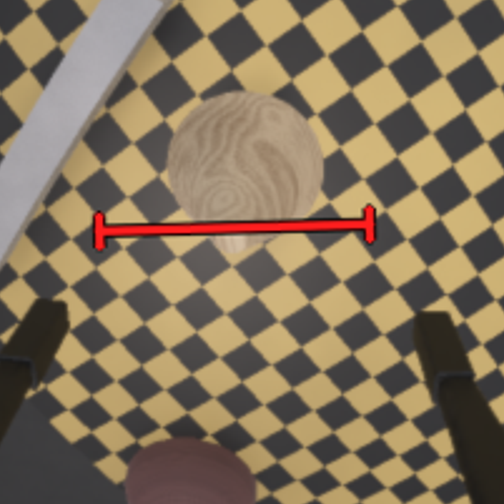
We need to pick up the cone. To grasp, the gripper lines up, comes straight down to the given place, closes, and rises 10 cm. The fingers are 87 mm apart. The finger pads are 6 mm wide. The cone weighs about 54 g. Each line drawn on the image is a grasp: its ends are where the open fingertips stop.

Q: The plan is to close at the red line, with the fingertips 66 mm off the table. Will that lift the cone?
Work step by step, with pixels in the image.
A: Open fingertips: (99, 231) and (369, 224)
Way in: clear.
The fingers overlap it by 5 mm from their tips.
Width at the pads: 13 mm
Once gripped, the pads press on it about 20° from head-on.
Weight: about 54 g
Center of mass: (241, 185), 1 mm horizontally from the middle of where it's gripped
The pads can hold that.
Answer: Yes
